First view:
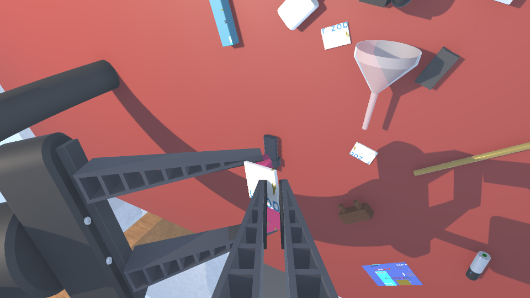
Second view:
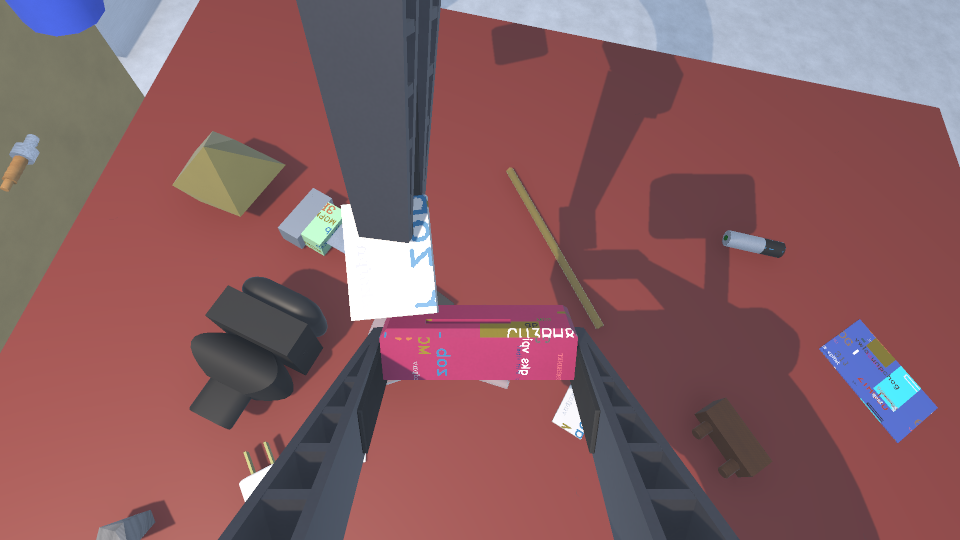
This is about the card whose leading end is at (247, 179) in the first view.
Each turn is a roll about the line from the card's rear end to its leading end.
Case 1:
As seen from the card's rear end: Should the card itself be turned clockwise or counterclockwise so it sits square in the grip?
Clockwise
